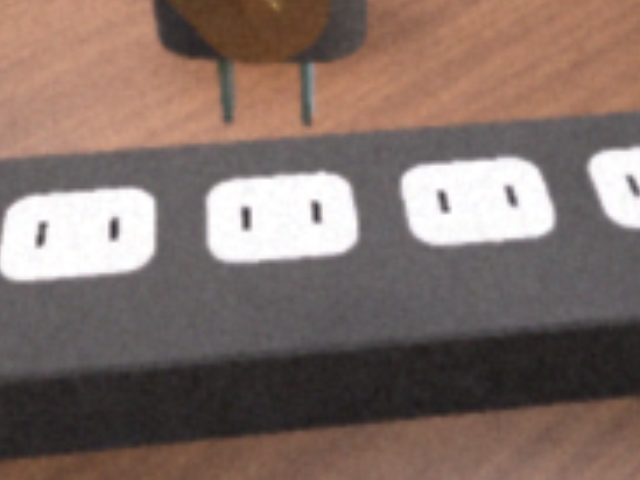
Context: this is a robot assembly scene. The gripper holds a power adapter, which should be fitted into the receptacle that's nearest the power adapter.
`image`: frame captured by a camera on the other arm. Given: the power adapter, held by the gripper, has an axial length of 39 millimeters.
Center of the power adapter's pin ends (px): (269, 114)
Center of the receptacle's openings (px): (281, 214)
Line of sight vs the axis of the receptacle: 47°
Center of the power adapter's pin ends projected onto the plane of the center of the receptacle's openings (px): (276, 231)
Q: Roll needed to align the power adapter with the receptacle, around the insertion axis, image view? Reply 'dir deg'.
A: ccw 8
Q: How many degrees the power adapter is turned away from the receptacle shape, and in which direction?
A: 8° clockwise
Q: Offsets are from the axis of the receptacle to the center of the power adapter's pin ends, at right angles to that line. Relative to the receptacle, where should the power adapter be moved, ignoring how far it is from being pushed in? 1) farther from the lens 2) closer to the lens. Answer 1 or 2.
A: 1
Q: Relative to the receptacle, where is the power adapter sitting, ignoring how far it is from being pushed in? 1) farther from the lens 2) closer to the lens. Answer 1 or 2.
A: 2
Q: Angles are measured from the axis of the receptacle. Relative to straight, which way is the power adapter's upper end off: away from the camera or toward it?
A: Its upper end is off toward the camera.
